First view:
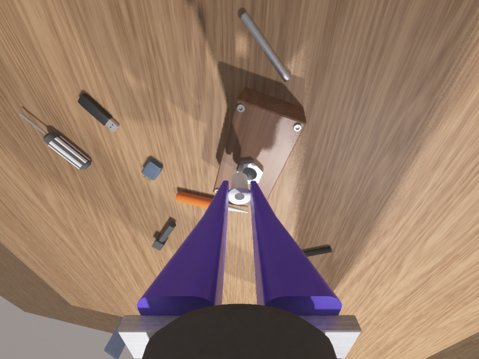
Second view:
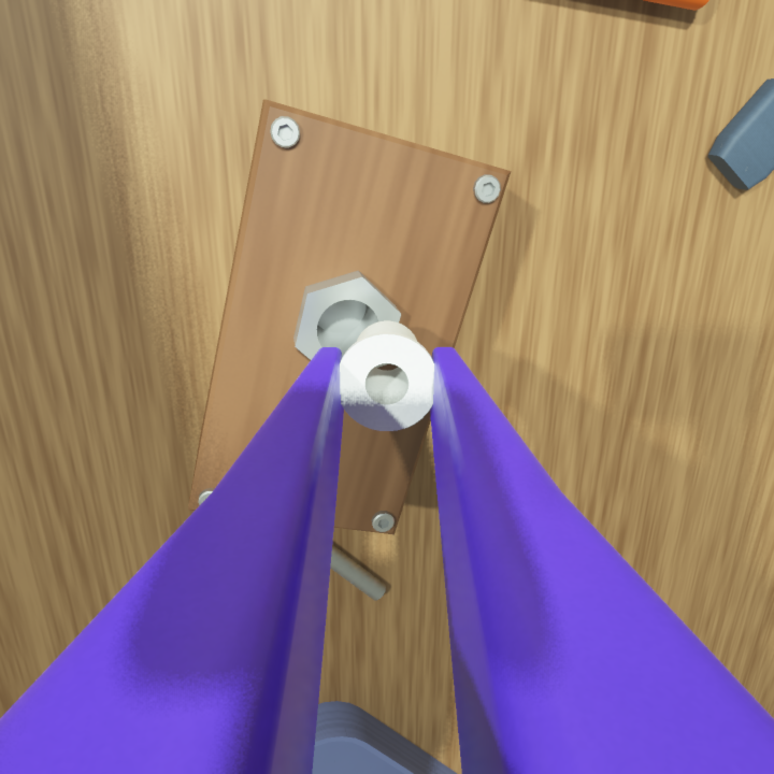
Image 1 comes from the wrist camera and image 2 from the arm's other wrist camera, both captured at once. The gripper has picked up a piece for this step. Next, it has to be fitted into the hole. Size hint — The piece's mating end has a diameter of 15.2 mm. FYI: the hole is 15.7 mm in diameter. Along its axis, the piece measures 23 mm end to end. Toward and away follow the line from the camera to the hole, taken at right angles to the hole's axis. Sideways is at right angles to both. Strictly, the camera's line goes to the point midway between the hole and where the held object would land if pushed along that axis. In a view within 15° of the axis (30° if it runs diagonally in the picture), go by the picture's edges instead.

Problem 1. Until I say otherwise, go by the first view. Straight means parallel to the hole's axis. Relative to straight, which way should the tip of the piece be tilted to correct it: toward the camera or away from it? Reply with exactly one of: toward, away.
away
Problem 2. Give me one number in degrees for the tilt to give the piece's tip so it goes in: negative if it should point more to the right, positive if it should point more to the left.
-11.3°
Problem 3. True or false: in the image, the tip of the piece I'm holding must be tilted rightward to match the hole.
True
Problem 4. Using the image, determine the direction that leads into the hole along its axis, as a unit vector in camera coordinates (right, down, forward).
[0.18, -0.59, 0.78]
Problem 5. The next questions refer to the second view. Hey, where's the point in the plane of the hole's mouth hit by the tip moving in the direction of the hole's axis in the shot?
(378, 336)
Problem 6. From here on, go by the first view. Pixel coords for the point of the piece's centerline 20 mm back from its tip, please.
(239, 193)
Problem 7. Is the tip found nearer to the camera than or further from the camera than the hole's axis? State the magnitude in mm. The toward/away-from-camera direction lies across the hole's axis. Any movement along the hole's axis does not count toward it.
0 mm
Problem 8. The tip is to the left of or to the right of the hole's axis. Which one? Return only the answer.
left
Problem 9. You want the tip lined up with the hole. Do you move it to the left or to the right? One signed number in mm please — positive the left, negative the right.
-8
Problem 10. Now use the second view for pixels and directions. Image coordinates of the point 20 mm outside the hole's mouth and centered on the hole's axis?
(360, 358)
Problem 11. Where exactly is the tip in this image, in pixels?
(386, 352)
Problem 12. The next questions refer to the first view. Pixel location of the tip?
(239, 178)
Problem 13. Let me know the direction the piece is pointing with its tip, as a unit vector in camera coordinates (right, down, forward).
[0.00, -0.67, 0.74]
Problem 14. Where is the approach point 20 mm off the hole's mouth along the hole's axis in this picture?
(245, 186)
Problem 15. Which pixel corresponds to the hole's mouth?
(249, 174)
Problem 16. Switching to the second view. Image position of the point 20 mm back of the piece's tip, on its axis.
(386, 379)
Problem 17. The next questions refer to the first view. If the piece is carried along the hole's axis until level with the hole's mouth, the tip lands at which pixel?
(241, 171)
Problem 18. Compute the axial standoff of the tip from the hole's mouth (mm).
12 mm
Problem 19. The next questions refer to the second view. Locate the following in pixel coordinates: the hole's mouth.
(348, 330)
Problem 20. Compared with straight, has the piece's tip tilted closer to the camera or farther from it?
Farther from the camera.
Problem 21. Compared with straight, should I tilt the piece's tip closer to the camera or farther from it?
Closer to the camera.
